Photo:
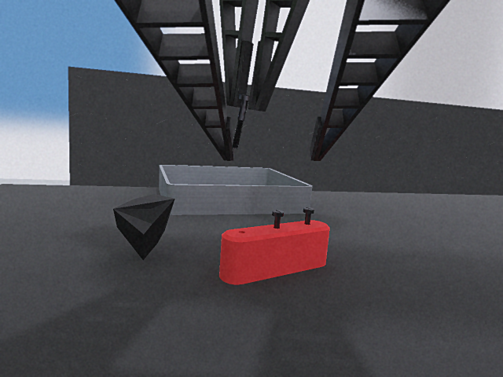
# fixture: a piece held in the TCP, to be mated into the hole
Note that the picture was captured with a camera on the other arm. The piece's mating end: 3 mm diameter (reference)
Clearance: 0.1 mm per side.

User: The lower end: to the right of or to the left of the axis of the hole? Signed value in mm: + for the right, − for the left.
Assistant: -6
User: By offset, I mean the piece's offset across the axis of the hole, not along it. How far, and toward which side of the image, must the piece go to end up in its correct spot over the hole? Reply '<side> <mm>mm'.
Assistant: right 6mm
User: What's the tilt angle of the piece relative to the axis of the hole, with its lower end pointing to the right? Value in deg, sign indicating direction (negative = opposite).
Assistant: -8
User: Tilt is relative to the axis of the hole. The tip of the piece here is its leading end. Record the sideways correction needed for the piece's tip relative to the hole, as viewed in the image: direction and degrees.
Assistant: Right, 8°
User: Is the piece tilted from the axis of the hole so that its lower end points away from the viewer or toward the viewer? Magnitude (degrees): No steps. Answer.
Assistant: away, 2 degrees
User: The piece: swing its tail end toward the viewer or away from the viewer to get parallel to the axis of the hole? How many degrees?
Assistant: away, 2 degrees
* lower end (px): (234, 148)
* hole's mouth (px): (242, 232)
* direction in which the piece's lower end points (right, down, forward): [-0.22, 0.96, 0.19]
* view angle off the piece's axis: 84 degrees
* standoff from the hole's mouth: 39 mm
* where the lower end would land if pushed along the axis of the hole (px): (229, 233)
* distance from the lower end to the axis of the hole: 7 mm
